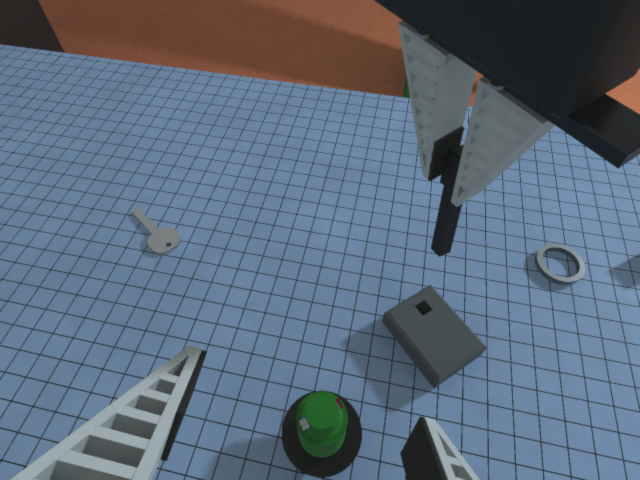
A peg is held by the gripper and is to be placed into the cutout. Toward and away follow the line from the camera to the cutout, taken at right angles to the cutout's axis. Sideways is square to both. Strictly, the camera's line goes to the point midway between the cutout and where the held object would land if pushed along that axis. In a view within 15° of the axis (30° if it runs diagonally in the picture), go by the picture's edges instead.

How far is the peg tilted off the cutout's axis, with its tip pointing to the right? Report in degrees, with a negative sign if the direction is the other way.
6
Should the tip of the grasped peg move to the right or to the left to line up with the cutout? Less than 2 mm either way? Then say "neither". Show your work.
Tip at [440, 251], cutout at [423, 307]
Gap along the axis ≈ 62.1 mm
Pushed straight in, it lands at [418, 305]
Its miss has a component of 5.4 px to the left
Scale that way ≈ 1.61 px/mm
Offset = 5.4 / 1.61 = 3.4 mm
Final answer: right
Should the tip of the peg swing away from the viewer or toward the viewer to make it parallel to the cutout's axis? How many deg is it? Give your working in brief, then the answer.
If it were straight, the peg would be seen about 37° from end-on
It's seen about 48° from end-on
Its rear end leans 48 - 37 = 11° away from the viewer, so its tip points toward the viewer
Final answer: away, 11 degrees
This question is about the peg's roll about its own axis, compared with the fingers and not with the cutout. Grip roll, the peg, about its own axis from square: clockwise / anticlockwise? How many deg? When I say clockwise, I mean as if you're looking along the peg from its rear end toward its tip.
clockwise, 5 degrees
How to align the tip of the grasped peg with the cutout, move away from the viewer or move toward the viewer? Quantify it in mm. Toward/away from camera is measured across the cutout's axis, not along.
toward, 0.3 mm
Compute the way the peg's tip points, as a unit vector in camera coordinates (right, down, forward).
[0.02, 0.75, 0.66]
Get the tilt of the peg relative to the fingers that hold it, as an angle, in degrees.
16 degrees
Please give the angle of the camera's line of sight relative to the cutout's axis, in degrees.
30 degrees
